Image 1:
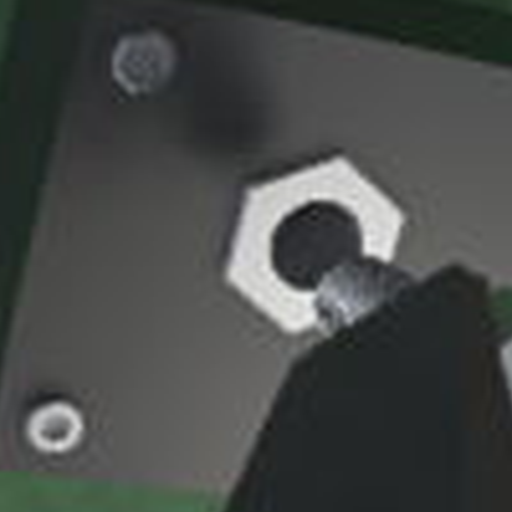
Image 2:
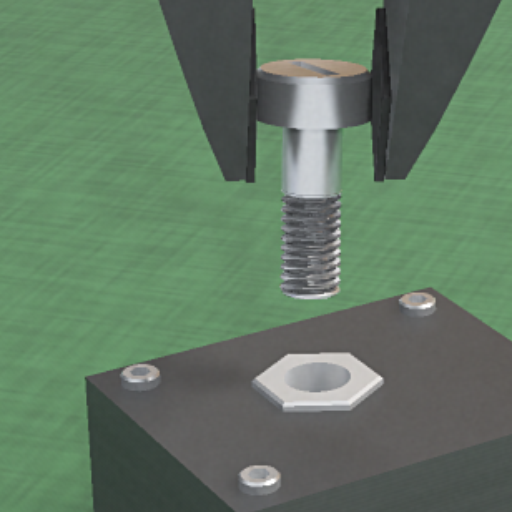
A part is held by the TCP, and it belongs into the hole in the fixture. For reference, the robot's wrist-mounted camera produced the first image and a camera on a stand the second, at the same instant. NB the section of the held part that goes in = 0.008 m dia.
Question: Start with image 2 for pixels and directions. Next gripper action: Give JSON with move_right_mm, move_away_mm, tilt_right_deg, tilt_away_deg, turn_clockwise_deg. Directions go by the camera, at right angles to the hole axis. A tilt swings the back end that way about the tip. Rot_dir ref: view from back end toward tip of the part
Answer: {"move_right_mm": 0.6, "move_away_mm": 0.1, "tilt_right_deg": -2, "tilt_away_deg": -10, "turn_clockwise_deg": 0}

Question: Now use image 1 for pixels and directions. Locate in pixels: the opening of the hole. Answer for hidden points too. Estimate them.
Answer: (316, 246)

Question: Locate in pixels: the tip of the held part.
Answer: (354, 297)

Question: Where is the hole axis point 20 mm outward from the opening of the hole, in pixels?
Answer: (391, 338)

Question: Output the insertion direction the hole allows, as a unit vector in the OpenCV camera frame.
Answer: [-0.37, -0.42, 0.83]

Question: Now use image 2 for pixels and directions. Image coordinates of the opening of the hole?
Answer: (317, 377)

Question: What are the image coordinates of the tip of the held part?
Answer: (310, 292)

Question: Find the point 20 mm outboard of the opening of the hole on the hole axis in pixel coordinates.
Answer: (313, 238)

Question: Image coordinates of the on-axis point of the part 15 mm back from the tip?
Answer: (311, 179)

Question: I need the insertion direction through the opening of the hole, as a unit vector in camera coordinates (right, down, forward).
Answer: [-0.01, 0.93, 0.37]

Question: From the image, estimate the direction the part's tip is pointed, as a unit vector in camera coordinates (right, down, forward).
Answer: [-0.04, 0.98, 0.21]

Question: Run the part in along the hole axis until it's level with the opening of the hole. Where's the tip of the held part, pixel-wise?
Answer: (312, 377)

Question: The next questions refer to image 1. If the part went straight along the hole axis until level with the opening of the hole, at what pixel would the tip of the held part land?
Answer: (310, 242)

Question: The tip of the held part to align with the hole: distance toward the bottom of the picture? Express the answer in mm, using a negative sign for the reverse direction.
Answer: 0.4

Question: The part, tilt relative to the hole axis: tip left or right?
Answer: left
